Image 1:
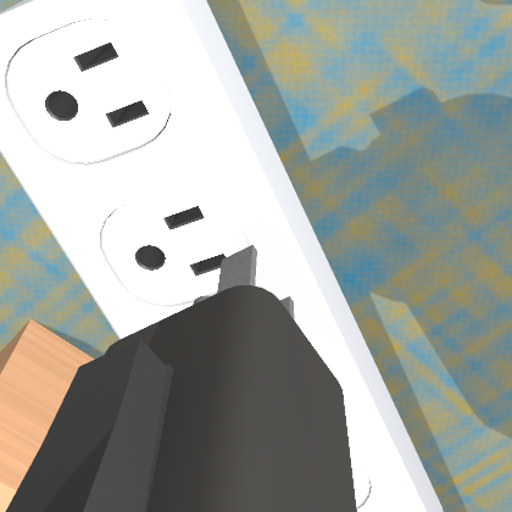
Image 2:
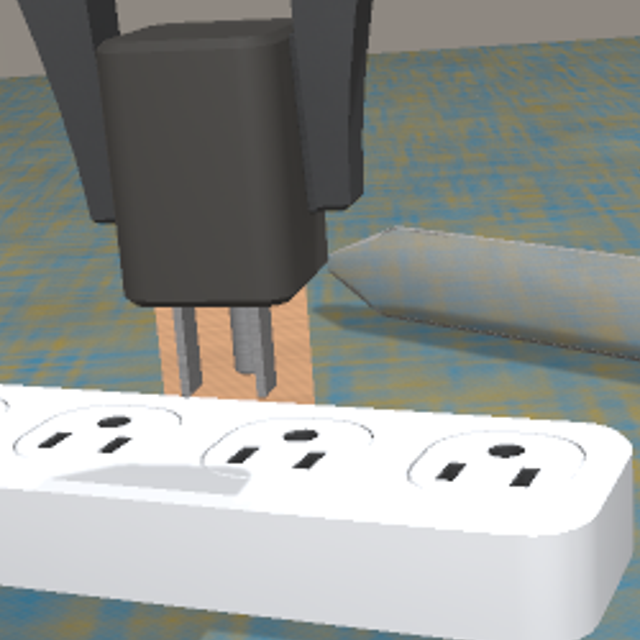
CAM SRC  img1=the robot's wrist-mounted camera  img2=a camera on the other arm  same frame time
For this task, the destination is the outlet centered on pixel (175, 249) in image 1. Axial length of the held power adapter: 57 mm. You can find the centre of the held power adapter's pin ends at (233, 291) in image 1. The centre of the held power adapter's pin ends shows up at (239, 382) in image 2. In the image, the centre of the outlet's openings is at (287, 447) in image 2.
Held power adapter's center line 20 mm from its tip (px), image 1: (222, 393)
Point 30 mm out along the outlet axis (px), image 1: (140, 374)
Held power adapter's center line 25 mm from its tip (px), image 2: (225, 233)
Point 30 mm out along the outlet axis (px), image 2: (273, 282)
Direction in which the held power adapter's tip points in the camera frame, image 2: [0.06, 0.94, 0.34]
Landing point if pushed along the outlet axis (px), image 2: (248, 477)
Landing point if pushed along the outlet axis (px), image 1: (240, 230)

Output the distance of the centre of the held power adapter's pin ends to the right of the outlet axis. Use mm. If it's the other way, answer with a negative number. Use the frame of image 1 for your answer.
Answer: 12.8

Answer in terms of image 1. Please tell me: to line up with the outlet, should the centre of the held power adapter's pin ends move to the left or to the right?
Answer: Left

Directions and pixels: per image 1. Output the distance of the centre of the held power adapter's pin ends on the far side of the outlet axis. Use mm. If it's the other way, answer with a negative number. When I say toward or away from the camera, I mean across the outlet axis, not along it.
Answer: -7.5

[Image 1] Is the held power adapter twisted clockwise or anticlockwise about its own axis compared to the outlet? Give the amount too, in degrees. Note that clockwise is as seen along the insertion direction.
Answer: 7.9° anticlockwise

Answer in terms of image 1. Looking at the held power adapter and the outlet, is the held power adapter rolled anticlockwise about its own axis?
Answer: Yes

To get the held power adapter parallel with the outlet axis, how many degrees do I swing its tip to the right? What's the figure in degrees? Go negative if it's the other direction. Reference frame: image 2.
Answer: 0.0
